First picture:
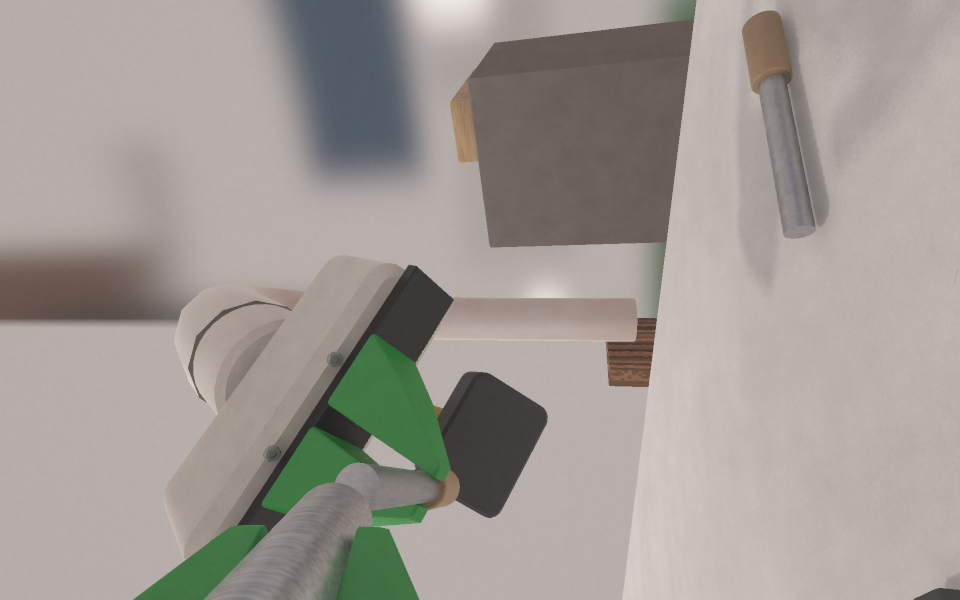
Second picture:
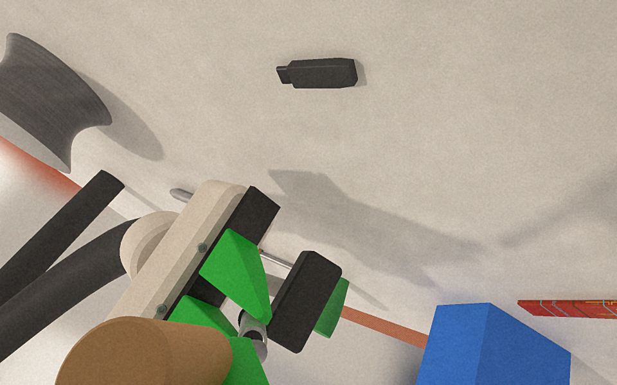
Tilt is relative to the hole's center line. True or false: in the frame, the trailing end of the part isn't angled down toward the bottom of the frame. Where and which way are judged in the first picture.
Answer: False
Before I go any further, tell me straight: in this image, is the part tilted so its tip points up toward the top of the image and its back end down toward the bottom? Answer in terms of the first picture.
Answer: Yes
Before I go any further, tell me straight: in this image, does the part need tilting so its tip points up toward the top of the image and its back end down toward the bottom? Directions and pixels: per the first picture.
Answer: No
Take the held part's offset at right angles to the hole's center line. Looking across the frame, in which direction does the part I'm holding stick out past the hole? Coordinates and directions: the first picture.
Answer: To the right.
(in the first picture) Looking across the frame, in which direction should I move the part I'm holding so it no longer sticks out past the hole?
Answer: To the left.
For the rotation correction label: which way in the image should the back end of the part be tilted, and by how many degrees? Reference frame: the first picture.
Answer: Left, 8.2°
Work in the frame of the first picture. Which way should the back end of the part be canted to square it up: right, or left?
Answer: It should be canted left.
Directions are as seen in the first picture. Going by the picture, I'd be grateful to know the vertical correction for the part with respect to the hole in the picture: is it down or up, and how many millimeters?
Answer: Down, 1.1 mm
